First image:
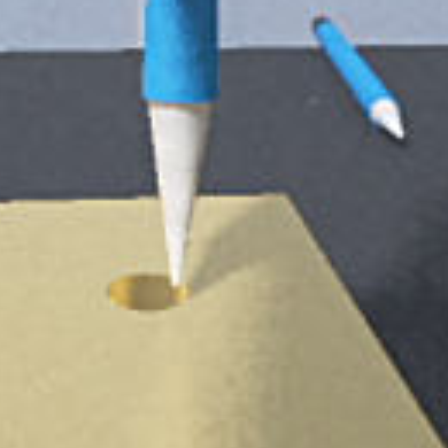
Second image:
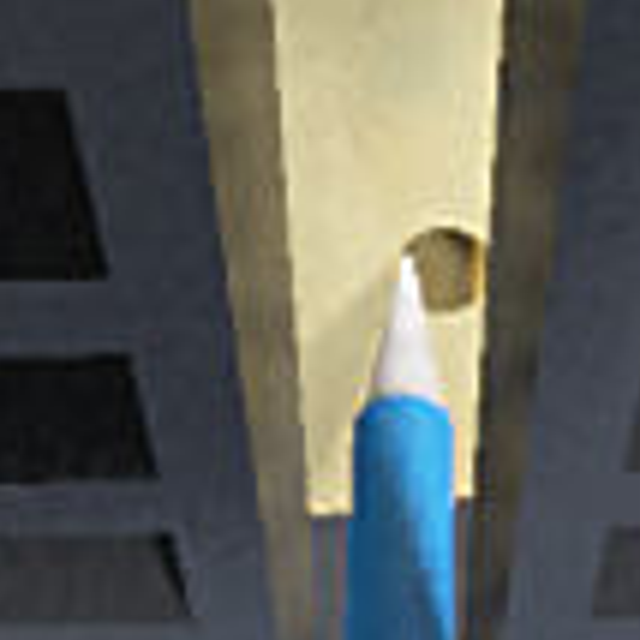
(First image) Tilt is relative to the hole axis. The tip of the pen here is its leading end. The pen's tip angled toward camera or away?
toward
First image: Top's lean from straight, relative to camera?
8.4° away from the camera.
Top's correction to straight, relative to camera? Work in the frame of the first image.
8.4° toward the camera.
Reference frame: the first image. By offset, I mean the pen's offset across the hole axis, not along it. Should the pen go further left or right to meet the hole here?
left
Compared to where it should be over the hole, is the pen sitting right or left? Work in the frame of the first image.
right
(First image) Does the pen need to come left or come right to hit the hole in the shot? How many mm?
Left, 3 mm
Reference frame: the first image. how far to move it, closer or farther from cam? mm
farther, 3 mm
